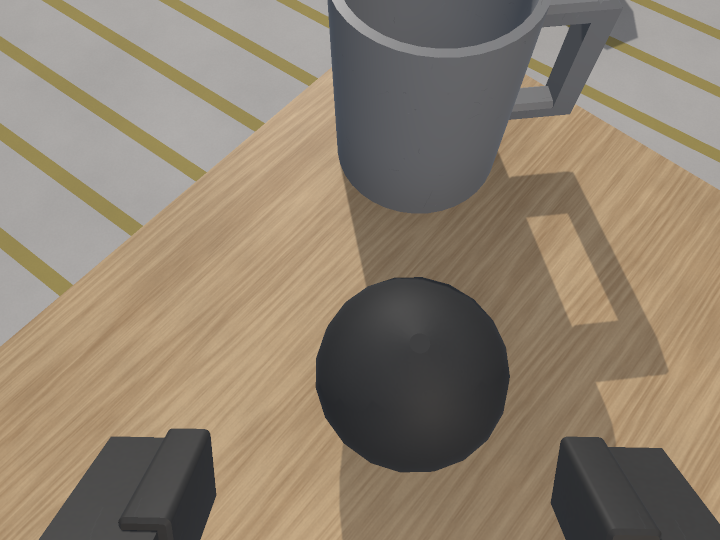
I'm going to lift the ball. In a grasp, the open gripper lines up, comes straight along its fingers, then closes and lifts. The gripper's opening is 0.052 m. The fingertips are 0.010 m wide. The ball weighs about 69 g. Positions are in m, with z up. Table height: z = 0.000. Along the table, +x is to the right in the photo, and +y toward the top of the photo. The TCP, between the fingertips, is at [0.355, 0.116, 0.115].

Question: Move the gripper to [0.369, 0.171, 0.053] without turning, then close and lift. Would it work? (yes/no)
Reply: no

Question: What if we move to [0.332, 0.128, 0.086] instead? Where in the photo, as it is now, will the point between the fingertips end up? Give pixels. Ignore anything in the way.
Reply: [264, 420]

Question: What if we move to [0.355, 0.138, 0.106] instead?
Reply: [379, 345]
